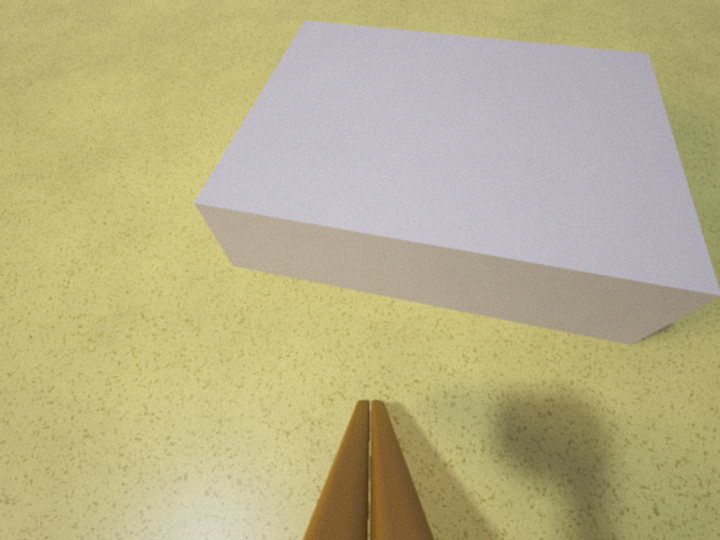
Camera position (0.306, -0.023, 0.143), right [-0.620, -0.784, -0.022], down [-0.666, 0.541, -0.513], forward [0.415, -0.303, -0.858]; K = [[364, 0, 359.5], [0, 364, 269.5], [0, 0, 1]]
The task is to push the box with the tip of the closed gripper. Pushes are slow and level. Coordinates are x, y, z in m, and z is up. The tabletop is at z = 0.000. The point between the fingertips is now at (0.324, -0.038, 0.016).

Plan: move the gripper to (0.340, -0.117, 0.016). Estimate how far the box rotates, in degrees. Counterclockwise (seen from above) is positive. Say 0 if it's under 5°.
12

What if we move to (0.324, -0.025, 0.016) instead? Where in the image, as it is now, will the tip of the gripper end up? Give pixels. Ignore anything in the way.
(339, 433)

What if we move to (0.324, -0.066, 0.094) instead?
(495, 216)

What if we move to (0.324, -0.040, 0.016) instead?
(375, 403)
